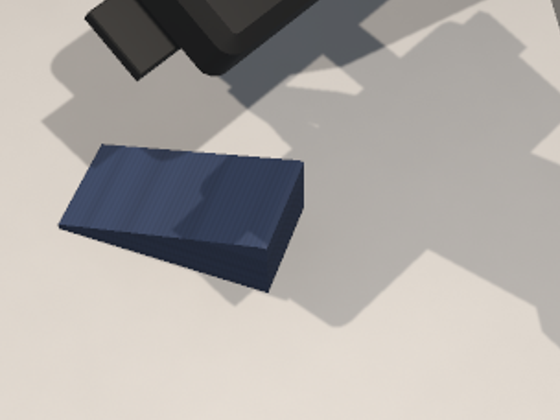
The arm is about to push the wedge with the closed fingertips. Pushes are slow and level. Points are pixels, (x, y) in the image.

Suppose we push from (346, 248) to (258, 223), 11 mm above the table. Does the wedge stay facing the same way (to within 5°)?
Yes
